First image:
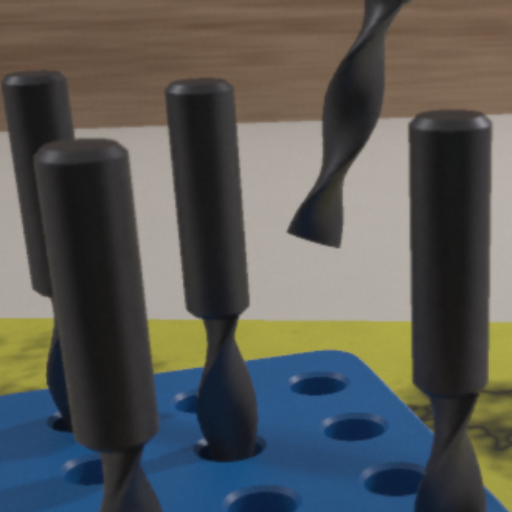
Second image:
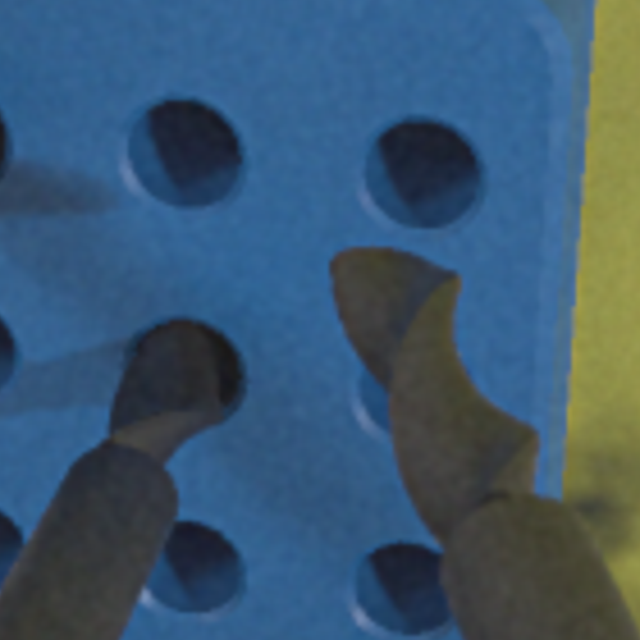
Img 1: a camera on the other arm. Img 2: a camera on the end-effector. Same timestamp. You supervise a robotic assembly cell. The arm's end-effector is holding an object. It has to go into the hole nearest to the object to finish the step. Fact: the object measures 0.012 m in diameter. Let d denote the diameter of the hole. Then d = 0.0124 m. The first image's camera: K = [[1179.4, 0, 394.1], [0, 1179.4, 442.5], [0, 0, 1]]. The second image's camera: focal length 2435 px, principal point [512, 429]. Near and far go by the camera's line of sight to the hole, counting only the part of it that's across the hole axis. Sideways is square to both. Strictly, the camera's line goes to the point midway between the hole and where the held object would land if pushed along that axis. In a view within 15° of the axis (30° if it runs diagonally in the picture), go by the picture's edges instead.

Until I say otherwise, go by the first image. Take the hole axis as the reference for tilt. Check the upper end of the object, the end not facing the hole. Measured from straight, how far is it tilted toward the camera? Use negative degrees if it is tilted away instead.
-4°

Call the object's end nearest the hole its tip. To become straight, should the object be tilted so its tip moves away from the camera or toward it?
It should be tilted so its tip moves away from the camera.

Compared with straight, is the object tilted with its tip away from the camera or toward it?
It's tilted with its tip toward the camera.

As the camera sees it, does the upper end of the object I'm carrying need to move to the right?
No

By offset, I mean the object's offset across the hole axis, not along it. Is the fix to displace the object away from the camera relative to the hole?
No

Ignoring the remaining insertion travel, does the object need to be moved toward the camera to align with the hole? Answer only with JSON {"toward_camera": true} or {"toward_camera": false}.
{"toward_camera": true}

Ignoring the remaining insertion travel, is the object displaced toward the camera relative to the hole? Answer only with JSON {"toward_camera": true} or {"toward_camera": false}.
{"toward_camera": false}
